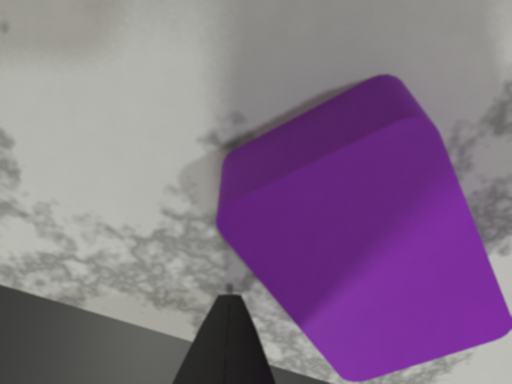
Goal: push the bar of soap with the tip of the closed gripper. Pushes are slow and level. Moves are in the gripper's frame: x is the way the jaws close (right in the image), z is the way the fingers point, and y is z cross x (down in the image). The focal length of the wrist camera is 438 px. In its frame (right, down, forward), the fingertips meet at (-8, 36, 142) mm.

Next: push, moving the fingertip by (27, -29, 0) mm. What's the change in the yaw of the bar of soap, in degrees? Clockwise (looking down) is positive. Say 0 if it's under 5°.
14

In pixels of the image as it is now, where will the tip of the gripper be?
(321, 236)

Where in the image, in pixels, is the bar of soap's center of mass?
(368, 249)

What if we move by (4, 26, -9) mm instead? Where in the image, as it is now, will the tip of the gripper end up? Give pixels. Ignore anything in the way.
(242, 375)
